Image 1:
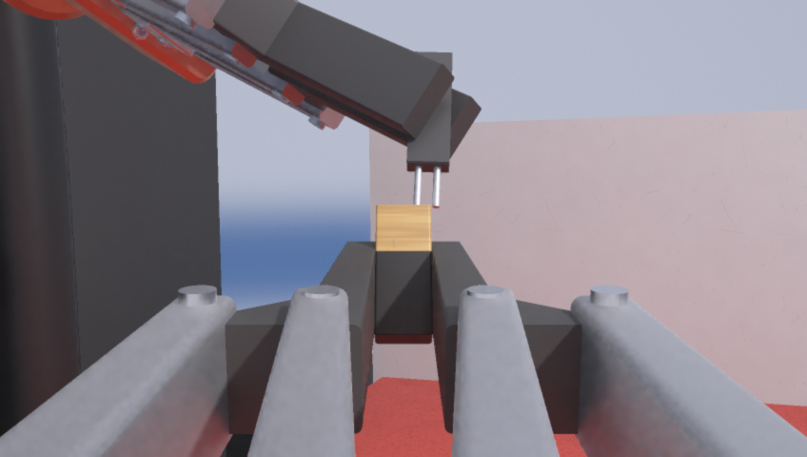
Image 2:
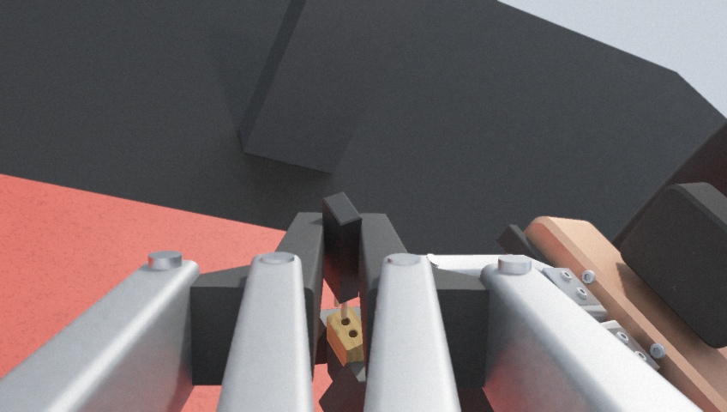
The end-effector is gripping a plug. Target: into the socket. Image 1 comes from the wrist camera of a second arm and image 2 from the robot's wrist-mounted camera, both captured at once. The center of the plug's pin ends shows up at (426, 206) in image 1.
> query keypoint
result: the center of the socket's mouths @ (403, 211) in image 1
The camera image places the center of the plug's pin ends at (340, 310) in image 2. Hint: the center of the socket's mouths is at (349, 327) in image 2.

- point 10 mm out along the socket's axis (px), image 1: (403, 163)
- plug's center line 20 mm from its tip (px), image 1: (430, 111)
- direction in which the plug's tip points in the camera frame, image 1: [-0.05, 0.93, -0.36]
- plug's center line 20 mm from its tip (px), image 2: (341, 249)
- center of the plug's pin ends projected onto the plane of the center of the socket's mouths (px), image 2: (340, 313)
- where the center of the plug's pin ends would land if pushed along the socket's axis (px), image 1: (426, 211)

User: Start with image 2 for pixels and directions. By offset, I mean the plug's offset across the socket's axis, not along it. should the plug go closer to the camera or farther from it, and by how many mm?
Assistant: closer to the camera, 3.8 mm

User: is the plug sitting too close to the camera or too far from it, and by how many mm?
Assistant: too far from the camera, 3.8 mm

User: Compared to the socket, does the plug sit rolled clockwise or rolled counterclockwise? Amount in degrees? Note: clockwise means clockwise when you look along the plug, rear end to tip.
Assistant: 1° clockwise

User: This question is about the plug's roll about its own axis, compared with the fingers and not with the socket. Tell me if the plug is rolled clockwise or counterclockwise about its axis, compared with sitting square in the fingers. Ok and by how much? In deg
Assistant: 27° counterclockwise

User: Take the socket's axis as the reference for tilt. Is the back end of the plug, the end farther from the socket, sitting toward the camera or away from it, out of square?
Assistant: Away from it

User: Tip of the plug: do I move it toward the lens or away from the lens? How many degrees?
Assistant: Away from the lens, 3°
